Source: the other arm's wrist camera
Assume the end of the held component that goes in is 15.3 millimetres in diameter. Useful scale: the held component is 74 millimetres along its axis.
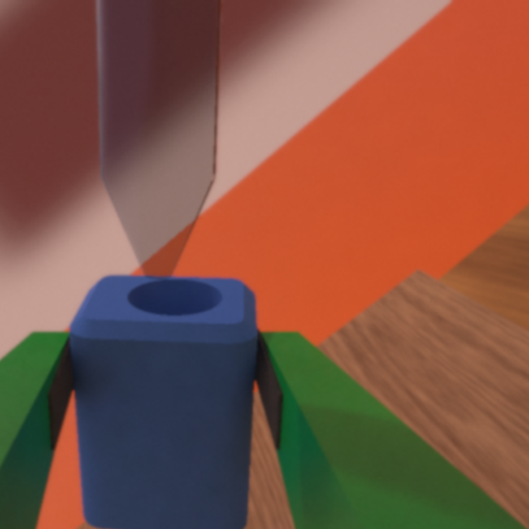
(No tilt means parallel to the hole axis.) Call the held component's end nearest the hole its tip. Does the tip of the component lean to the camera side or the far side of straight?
It leans to the camera side, by 4°.
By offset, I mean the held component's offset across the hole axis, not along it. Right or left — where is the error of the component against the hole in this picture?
Left
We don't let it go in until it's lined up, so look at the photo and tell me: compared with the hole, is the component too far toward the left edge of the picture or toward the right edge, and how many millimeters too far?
Toward the left edge, 2.7 mm
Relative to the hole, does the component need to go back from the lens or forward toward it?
Back from the lens, 23.6 mm.
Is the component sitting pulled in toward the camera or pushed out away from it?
Pulled in toward the camera, 23.6 mm.
